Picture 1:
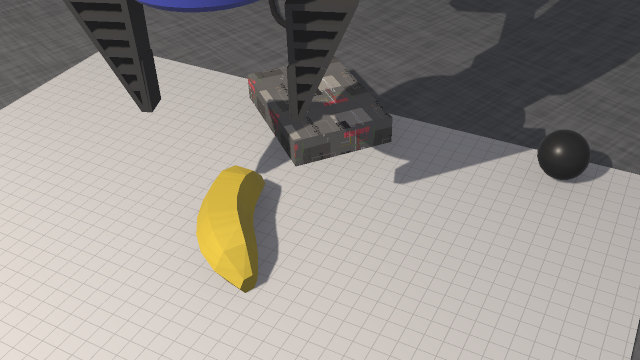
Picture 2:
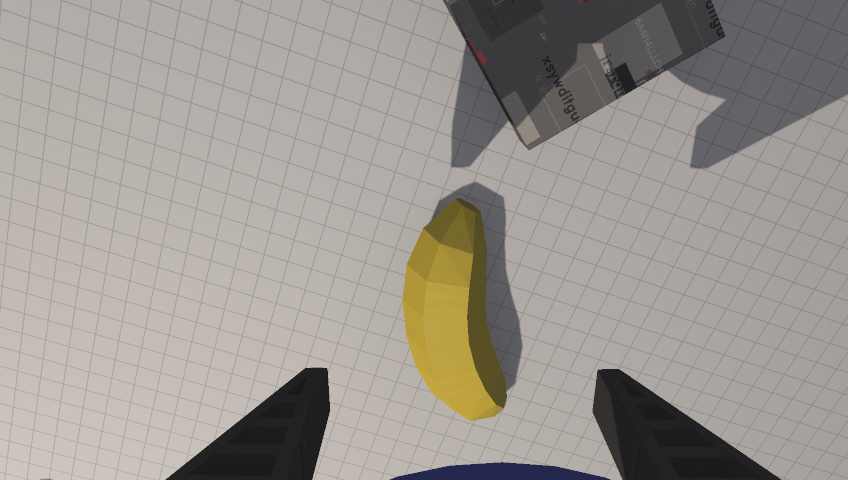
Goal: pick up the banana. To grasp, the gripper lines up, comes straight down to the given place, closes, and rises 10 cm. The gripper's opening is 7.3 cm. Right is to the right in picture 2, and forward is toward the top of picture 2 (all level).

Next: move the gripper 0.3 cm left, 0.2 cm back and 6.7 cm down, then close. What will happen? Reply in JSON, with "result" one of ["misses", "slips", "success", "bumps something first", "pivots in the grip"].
{"result": "success"}

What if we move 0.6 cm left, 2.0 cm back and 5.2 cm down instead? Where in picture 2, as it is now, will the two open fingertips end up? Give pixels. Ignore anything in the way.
[339, 354] and [534, 355]

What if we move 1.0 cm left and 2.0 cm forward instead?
[287, 324] and [564, 326]
